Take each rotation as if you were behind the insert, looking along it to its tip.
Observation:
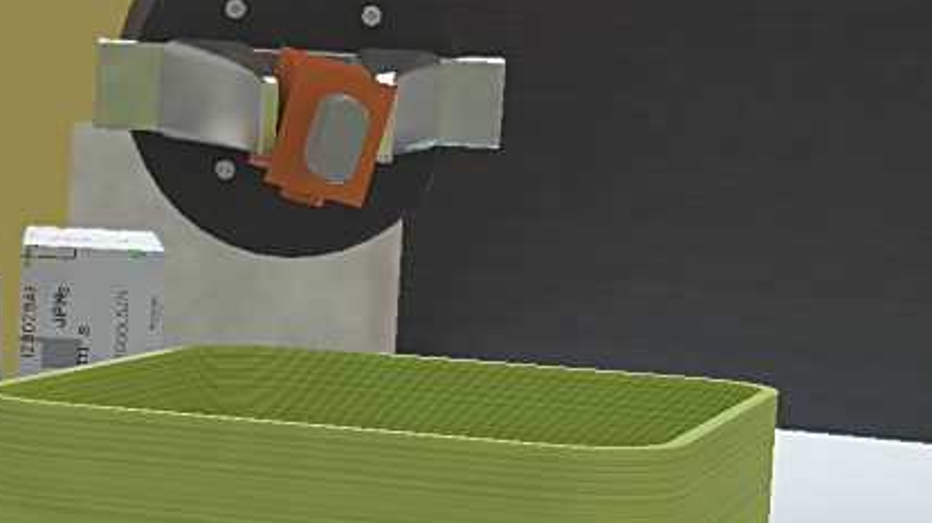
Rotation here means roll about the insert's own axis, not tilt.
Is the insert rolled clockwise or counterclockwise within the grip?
counterclockwise
